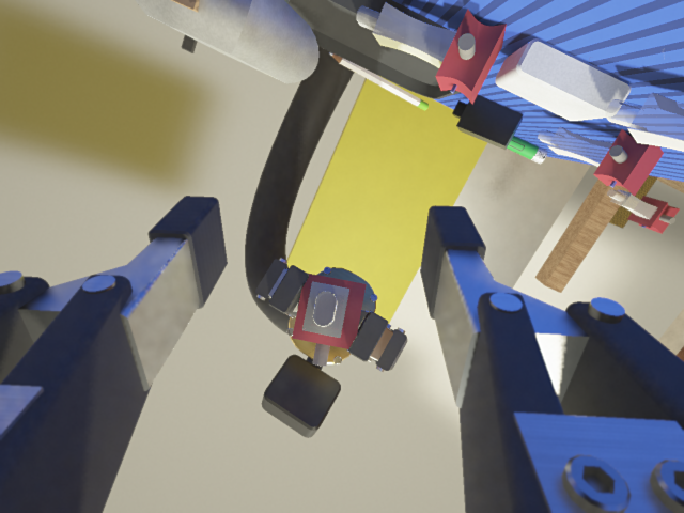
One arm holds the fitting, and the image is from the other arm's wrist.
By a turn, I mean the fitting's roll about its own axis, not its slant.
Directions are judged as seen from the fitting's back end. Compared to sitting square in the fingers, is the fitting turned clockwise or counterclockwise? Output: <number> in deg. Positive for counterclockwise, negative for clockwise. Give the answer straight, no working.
-20
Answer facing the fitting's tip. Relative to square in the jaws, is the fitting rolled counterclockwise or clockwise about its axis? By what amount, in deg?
Counterclockwise, 20°
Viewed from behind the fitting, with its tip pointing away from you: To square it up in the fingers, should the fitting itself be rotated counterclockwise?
Yes
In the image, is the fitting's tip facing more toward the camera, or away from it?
Toward
